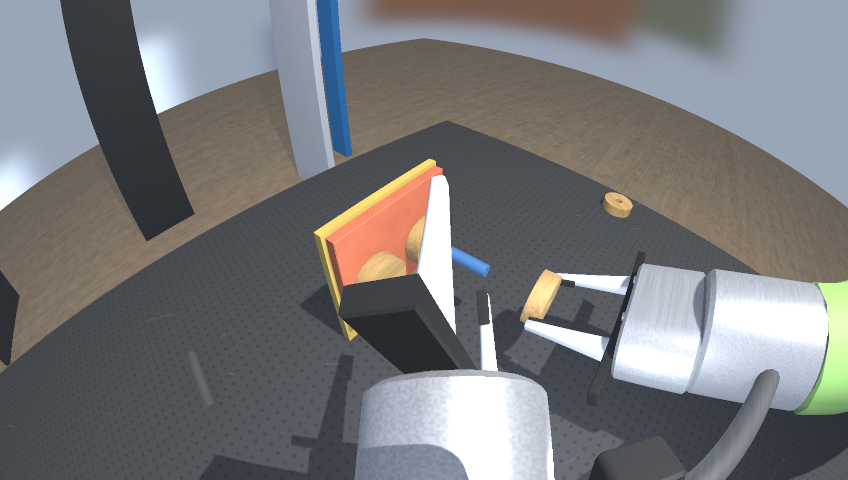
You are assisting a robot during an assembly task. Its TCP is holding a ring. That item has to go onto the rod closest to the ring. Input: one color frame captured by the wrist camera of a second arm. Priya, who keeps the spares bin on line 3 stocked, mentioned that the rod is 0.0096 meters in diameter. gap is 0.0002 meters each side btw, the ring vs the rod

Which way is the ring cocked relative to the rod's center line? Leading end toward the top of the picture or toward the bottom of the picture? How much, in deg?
0°

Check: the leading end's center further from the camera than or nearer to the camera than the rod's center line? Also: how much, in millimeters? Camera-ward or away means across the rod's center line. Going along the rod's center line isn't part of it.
Unclear from this view: somewhere between 2.0 mm nearer and 10.0 mm further. I'd look again from closer, or from another side.

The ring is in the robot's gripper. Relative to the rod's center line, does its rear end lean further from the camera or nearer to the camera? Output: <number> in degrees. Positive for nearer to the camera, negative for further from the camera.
0

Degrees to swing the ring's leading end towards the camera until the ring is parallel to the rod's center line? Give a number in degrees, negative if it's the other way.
0
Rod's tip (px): (486, 271)
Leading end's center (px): (533, 295)
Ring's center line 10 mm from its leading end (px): (546, 301)
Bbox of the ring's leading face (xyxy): [519, 269, 546, 320]
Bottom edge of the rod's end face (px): (483, 277)
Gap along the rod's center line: 38.8 mm
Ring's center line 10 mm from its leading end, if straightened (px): (546, 301)
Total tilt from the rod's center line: 0°
